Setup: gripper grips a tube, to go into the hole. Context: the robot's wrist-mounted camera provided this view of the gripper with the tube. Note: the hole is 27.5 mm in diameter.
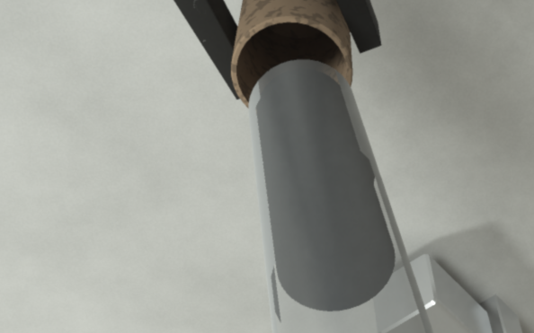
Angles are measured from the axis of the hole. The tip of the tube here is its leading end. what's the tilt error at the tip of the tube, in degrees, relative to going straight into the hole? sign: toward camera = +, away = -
-3°
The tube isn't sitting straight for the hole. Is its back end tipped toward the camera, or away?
Toward
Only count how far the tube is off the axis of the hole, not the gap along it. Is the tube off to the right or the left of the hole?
It's off to the right.
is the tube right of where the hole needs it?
yes
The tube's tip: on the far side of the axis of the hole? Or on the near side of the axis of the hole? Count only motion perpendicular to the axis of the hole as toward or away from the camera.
Far side
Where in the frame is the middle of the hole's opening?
(292, 74)
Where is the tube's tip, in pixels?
(302, 107)
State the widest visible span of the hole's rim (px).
111
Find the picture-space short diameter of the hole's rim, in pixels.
100
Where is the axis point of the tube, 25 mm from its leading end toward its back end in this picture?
(312, 156)
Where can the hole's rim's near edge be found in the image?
(294, 22)
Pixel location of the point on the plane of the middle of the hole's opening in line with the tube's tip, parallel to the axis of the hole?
(302, 84)
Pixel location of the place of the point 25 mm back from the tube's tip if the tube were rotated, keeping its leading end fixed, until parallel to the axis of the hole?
(300, 161)
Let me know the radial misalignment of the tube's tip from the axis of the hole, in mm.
4
